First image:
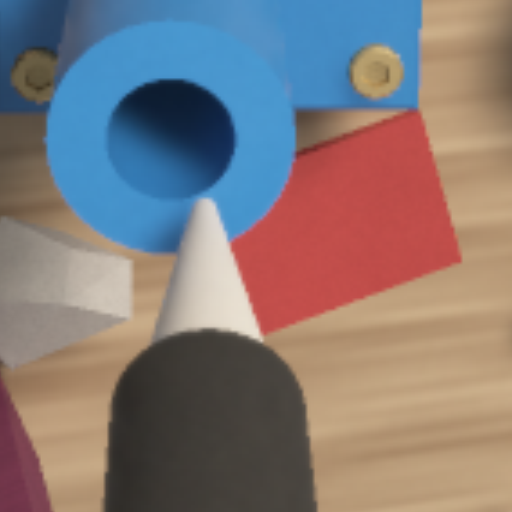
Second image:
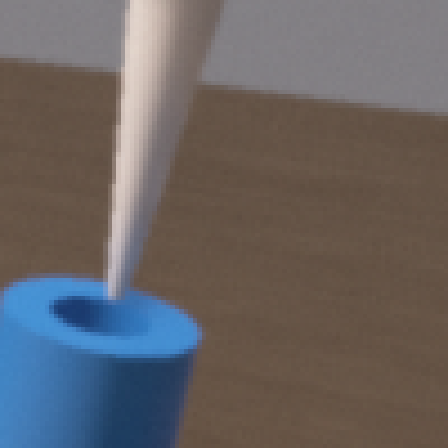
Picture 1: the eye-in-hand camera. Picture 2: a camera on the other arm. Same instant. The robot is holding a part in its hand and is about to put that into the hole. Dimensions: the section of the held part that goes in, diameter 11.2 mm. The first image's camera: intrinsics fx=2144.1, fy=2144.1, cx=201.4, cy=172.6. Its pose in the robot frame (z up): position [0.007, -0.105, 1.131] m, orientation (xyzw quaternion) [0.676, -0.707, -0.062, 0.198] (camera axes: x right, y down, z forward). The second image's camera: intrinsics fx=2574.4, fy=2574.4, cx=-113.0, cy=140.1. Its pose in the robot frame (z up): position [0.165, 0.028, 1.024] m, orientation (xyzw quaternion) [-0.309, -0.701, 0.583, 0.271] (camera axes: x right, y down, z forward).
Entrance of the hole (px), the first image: [170, 140]
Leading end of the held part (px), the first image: [203, 209]
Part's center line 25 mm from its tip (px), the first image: [206, 329]
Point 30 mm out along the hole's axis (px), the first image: [168, 278]
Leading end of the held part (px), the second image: [116, 296]
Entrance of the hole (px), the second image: [100, 316]
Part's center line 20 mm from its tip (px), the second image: [150, 130]
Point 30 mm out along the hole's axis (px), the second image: [152, 59]
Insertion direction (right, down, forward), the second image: [-0.16, 0.94, 0.29]
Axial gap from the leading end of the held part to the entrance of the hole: 0.1 mm
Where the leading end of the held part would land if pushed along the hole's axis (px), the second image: [116, 297]
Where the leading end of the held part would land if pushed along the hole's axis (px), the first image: [203, 209]
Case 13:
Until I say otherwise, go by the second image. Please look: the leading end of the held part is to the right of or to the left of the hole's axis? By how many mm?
Right, 1.3 mm
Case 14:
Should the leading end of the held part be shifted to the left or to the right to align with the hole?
Left
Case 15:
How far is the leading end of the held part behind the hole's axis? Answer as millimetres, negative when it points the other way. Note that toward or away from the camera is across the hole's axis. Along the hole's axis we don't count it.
7.2
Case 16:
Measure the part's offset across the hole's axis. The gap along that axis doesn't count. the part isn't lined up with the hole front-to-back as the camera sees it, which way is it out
back, away from the camera
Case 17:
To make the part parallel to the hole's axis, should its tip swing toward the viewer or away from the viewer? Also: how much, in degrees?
0°
